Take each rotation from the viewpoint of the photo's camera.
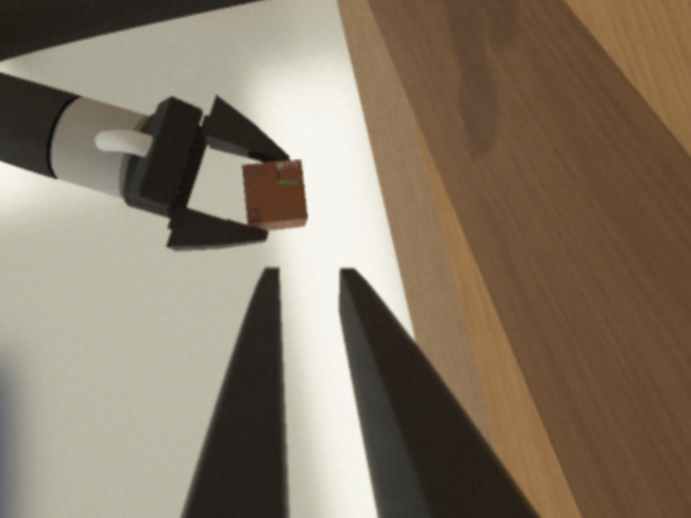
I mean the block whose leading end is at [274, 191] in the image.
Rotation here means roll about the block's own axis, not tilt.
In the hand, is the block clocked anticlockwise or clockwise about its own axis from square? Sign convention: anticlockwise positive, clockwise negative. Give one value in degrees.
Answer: +22.6
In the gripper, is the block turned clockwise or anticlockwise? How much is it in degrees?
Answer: Anticlockwise, 22.6 deg
